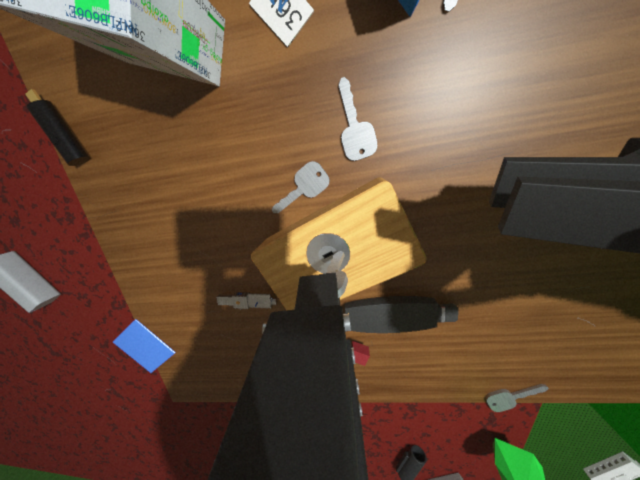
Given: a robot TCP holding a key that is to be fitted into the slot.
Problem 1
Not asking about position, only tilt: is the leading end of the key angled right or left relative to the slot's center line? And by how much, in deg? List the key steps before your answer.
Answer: Leading end at (339, 253)
20 mm back along its center line: (333, 267)
If it were straight, that would be at (338, 266)
The difference has a component of 5.1 px left
At about 1.79 px/mm, that's 5.1 / 1.79 = 2.8 mm
Its back end leans asin(2.8 / 20) = 8° that way, so its leading end points right
So: 8 deg right
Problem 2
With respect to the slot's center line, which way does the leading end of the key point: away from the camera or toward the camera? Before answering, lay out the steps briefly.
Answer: If it were straight, the key would be seen about 22° from end-on
It's seen about 27° from end-on
Its back end leans 27 - 22 = 5° away from the camera, so its leading end points toward the camera
So: Toward
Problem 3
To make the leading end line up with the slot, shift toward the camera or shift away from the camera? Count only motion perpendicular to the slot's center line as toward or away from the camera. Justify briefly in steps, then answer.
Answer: Leading end at (339, 253), slot at (328, 254)
Gap along the axis ≈ 5.8 mm
Pushed straight in, it lands at (340, 249)
Its miss has a component of 7.0 px toward the camera
Scale that way ≈ 1.4 px/mm
Offset = 7.0 / 1.4 = 5.0 mm
So: Away
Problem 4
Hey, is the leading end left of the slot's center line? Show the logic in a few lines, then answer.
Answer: Leading end at (339, 253), slot at (328, 254)
Gap along the axis ≈ 5.8 mm
Pushed straight in, it lands at (340, 249)
Its miss has a component of 11.3 px right
Scale that way ≈ 1.51 px/mm
Offset = 11.3 / 1.51 = 7.5 mm
So: No
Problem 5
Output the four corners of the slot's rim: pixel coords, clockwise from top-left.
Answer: (322, 255), (331, 250), (333, 254), (324, 258)
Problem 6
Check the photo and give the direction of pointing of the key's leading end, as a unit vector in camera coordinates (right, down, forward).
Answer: [0.27, -0.37, 0.89]
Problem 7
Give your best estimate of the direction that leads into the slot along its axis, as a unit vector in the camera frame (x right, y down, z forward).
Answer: [0.12, -0.32, 0.94]
